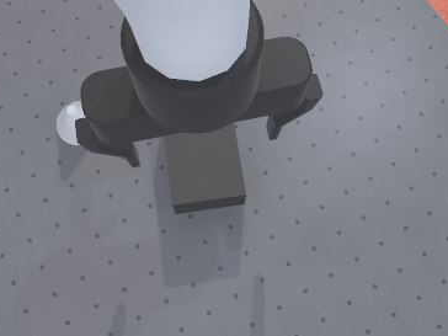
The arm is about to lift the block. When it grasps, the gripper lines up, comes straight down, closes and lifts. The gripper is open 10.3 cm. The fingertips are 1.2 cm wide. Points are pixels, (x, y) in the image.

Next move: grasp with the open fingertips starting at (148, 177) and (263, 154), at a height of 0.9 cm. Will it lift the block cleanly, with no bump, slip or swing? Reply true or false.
true
